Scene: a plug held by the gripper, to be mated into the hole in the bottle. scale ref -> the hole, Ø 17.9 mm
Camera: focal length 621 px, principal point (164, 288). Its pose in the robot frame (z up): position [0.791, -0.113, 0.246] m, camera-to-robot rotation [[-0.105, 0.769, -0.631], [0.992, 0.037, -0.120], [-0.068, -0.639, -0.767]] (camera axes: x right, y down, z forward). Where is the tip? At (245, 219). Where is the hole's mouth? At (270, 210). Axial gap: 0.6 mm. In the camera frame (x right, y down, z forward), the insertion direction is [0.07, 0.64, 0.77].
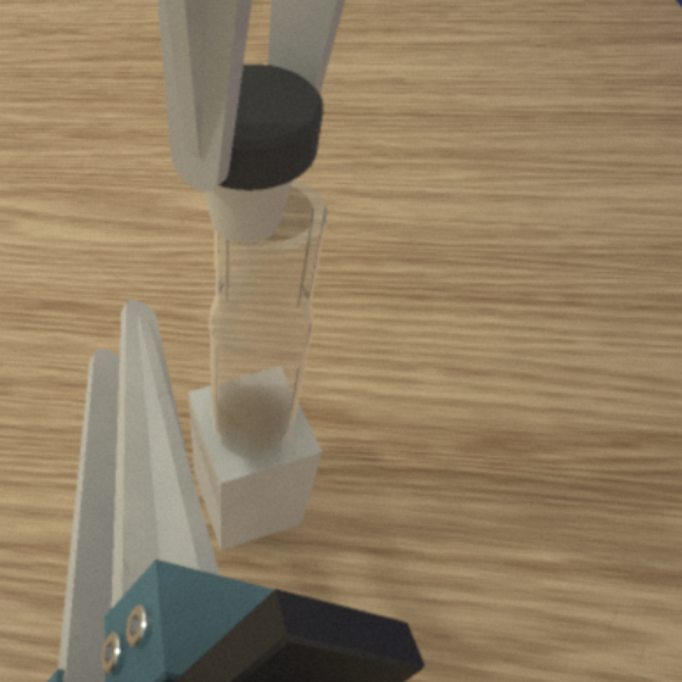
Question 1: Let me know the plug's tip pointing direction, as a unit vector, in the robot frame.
[0.00, 0.00, -1.00]

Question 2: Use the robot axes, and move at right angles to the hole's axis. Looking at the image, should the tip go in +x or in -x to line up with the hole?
-x

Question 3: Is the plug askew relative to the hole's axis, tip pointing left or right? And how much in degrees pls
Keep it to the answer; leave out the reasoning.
0°

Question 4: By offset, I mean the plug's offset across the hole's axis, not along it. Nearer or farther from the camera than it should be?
nearer

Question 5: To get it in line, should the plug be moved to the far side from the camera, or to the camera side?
To the far side from the camera, 3.5 mm.

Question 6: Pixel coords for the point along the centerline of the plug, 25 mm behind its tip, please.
(249, 114)

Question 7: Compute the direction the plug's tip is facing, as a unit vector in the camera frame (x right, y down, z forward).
[0.07, 0.64, 0.77]

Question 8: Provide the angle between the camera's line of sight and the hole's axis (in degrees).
47°

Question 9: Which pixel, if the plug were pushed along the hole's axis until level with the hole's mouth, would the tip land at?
(245, 221)

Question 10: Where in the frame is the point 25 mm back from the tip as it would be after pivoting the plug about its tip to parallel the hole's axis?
(249, 114)

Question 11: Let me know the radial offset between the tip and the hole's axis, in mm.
6.1 mm
